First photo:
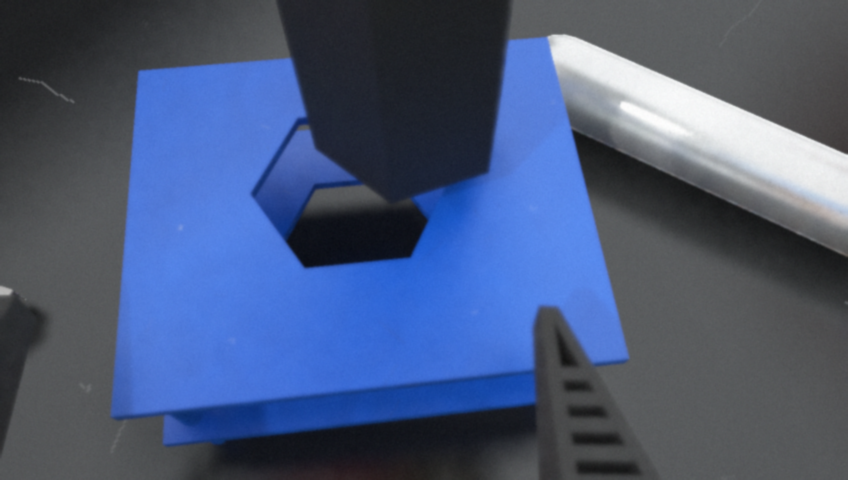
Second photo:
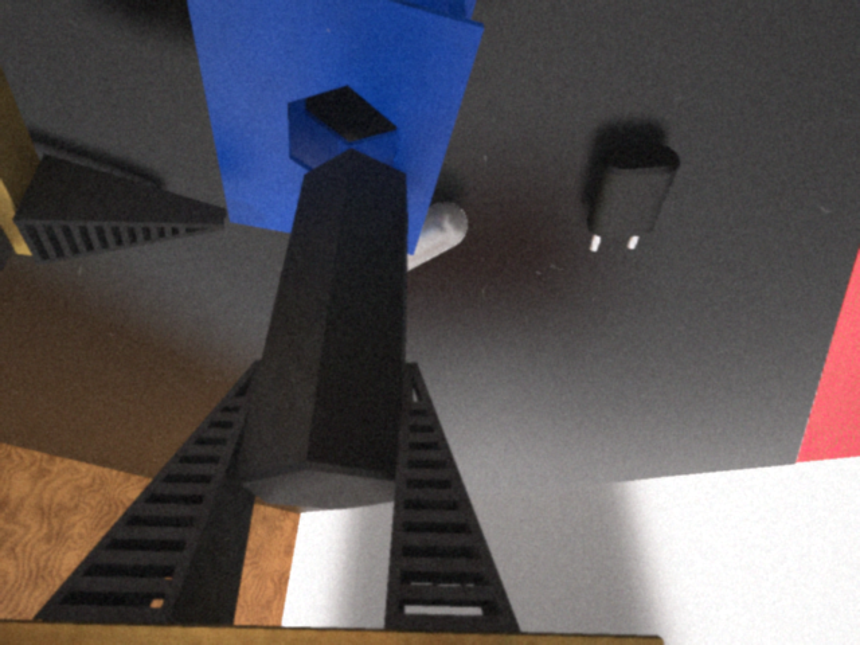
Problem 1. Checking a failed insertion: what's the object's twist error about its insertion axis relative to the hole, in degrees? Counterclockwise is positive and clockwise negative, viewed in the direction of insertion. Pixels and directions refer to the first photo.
13°
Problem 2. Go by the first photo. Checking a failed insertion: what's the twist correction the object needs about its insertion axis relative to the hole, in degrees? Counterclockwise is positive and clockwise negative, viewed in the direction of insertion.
-13°
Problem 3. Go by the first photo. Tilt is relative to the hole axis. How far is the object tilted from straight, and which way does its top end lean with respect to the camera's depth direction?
2 degrees, top end away from the camera
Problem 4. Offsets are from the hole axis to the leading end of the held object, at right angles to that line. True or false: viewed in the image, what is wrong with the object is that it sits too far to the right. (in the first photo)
True
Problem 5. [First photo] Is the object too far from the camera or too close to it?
Too far from the camera, by 7.7 mm.
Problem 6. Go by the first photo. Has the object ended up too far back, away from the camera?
Yes
